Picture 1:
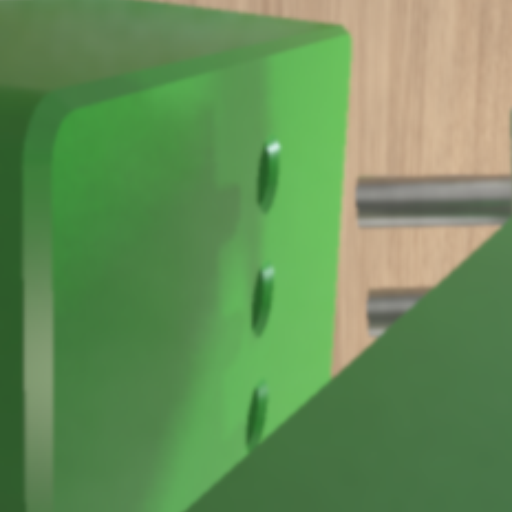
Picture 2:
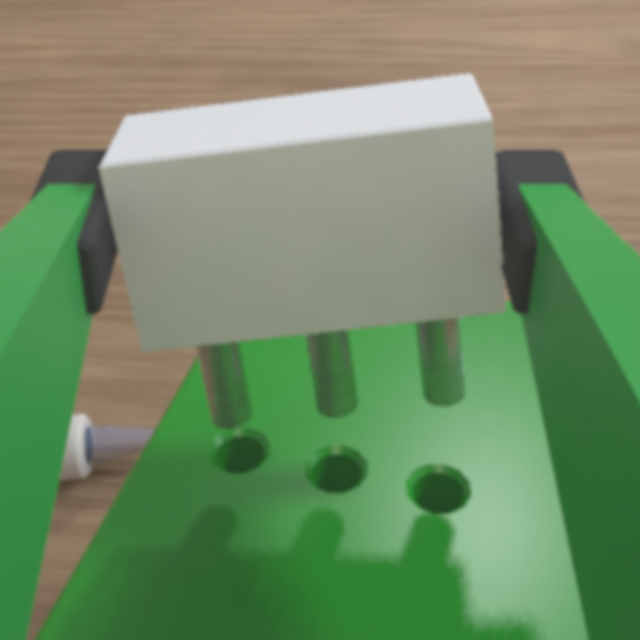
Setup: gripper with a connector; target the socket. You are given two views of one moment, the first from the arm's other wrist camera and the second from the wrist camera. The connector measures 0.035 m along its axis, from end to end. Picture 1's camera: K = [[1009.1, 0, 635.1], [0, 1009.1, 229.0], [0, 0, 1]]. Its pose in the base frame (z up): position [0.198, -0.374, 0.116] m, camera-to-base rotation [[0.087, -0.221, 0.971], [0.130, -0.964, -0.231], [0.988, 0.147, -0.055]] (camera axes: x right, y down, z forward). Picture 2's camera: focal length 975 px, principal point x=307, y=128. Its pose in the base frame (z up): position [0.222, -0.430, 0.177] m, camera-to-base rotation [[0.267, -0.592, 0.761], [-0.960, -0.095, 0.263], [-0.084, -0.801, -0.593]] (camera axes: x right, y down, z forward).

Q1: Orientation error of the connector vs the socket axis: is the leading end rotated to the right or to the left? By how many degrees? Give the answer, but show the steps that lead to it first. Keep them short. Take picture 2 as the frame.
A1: Leading end at x=337, y=404
30 mm back along its center line: x=301, y=161
If it were straight, that would be at x=330, y=172
The difference has a component of 28.6 px to the left
At about 10.05 px/mm, that's 28.6 / 10.05 = 2.8 mm
Its back end leans asin(2.8 / 30) = 5° that way, so its leading end points to the right
=> right, 5°

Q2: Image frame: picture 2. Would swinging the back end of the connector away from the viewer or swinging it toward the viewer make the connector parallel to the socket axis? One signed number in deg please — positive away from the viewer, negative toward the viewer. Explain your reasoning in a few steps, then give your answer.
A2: If it were straight, the connector would be seen about 47° from end-on
It's seen about 53° from end-on
Its back end leans 53 - 47 = 6° away from the viewer, so its leading end points toward the viewer
=> -6

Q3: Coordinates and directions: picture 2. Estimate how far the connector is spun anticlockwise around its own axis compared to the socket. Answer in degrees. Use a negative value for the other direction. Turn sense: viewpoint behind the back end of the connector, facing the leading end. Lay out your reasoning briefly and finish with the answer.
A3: Across its leading end, its midline runs from x=213, y=417 to x=463, y=391
Matched to the socket, that would run from x=221, y=395 to x=463, y=414
So it's rolled about 16° anticlockwise
=> +16

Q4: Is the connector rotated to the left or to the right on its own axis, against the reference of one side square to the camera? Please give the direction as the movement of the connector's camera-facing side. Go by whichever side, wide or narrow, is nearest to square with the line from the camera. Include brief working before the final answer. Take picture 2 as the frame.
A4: Across its leading end, its midline runs from x=213, y=417 to x=463, y=391
Square to the camera, that would run from x=212, y=423 to x=461, y=385
So it's rolled about 4° to the left
=> left

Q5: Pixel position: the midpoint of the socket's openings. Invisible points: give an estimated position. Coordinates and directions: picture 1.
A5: x=262, y=298

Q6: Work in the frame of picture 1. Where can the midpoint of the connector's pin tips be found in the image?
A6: x=369, y=312

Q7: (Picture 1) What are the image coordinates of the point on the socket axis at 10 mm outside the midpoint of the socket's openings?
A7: x=370, y=309

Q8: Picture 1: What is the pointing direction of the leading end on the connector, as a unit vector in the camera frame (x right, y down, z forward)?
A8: [-0.99, 0.02, -0.14]

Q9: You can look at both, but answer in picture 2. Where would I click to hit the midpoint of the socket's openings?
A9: x=336, y=468

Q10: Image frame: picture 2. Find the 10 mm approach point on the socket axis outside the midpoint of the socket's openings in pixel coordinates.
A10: x=334, y=403

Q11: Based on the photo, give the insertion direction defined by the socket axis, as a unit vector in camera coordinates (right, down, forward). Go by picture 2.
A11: [0.04, 0.89, 0.46]

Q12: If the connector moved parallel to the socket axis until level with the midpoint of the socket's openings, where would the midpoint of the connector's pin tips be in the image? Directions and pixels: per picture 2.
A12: x=339, y=468

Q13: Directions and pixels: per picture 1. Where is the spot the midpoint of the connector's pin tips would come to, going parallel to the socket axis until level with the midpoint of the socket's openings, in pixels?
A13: x=262, y=302
